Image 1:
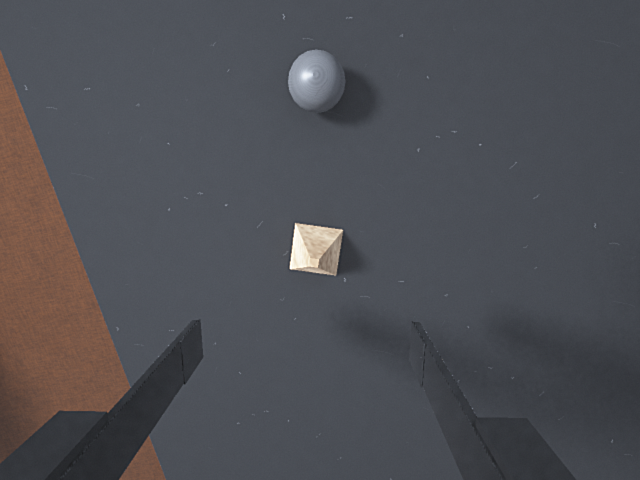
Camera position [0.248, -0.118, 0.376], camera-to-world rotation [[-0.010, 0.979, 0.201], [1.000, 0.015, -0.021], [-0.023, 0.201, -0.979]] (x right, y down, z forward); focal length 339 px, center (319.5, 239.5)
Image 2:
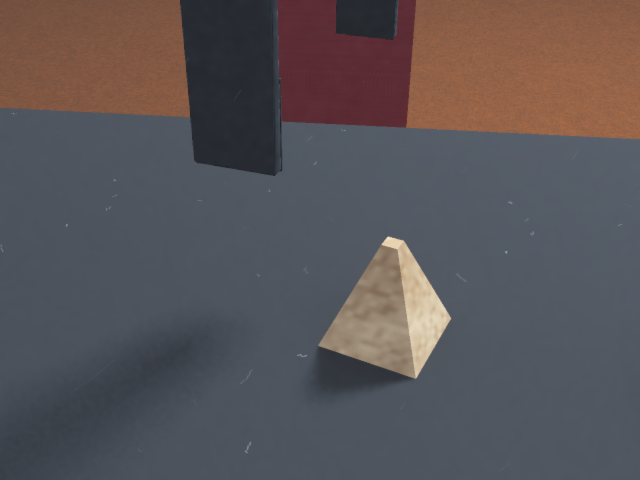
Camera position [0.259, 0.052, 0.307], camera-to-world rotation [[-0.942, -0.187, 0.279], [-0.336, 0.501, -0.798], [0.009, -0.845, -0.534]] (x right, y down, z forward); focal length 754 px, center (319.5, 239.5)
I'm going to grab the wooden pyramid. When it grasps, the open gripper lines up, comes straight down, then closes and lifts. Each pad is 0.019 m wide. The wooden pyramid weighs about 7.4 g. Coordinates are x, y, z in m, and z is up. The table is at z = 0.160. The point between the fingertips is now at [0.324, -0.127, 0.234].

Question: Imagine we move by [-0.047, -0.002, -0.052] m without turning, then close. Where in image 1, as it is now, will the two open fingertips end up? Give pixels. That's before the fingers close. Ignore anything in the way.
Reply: [227, 221] and [391, 221]

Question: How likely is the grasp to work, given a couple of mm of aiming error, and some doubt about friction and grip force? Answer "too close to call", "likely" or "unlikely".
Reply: unlikely
